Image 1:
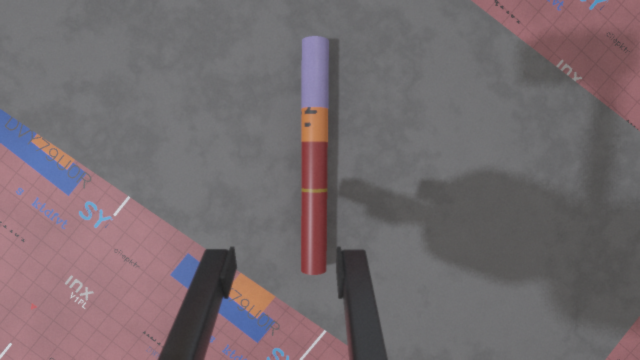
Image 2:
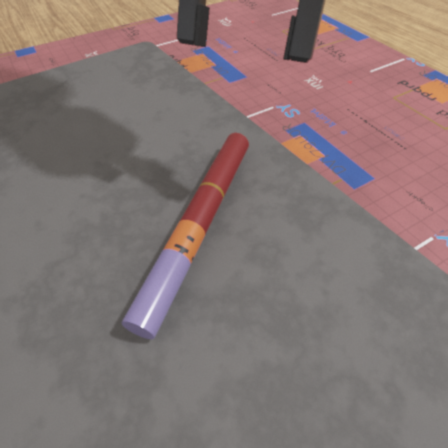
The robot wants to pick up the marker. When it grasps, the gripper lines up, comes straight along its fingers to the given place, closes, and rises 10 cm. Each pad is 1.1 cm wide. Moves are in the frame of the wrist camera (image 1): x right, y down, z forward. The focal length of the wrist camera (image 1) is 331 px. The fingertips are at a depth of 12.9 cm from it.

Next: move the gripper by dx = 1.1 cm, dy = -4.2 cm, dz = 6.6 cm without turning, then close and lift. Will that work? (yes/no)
no

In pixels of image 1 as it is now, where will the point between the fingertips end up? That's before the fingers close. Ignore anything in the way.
(316, 160)

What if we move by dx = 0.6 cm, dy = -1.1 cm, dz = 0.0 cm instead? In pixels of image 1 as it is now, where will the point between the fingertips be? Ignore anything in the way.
(300, 228)

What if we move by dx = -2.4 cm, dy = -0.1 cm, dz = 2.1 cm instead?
(237, 243)
